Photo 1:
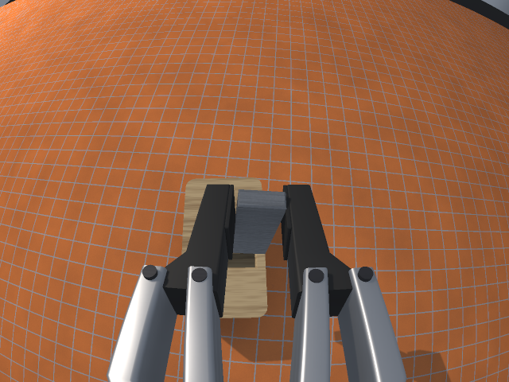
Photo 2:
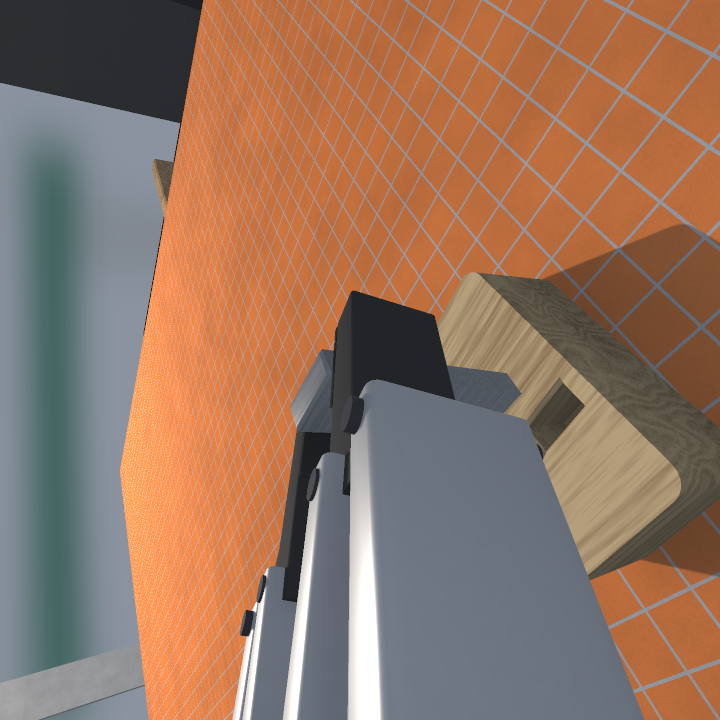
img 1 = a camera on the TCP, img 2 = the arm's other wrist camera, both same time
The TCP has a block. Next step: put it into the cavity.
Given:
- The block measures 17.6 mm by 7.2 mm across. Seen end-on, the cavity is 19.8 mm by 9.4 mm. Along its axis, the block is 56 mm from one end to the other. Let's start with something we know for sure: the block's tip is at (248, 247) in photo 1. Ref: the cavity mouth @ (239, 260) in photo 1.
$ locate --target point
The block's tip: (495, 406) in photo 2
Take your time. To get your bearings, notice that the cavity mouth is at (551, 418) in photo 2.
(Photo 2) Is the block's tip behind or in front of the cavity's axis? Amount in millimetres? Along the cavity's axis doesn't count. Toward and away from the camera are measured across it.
in front, 3.5 mm

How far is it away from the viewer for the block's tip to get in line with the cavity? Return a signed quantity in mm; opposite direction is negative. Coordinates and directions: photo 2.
3.5

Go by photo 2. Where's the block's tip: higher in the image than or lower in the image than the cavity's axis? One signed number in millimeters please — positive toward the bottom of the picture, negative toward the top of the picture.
-4.9

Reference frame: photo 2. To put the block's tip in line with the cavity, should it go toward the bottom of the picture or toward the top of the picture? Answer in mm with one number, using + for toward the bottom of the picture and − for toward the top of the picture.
4.9

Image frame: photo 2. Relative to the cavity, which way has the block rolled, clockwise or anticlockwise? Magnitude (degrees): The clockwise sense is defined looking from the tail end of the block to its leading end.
clockwise, 3°

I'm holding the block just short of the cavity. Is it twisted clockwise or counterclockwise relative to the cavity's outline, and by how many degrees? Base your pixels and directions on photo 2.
Clockwise, 3 degrees.

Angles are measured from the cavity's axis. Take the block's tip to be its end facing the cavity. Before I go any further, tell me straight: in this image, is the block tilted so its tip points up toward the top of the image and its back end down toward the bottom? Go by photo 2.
No
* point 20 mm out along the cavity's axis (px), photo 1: (238, 253)
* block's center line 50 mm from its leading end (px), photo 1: (260, 205)
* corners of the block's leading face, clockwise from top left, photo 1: (233, 241), (263, 243), (263, 253), (233, 252)
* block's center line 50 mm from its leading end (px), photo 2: (331, 393)
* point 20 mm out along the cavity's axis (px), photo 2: (505, 423)
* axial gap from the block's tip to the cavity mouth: 26.6 mm
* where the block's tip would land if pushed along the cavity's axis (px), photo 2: (559, 400)
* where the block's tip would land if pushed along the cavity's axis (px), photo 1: (248, 257)

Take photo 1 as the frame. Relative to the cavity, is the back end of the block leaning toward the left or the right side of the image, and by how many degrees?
Toward the right side, 5 degrees

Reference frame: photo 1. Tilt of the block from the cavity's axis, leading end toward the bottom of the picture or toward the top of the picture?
down

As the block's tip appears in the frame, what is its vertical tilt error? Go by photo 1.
Tip tilted down
